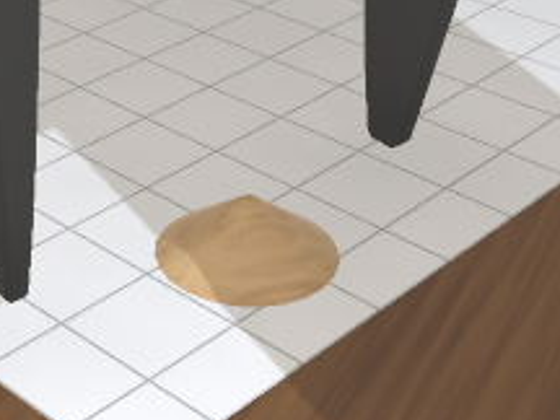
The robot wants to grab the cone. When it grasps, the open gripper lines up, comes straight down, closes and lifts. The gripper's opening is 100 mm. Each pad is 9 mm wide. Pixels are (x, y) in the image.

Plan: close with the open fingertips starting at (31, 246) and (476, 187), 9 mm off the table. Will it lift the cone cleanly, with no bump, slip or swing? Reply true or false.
false
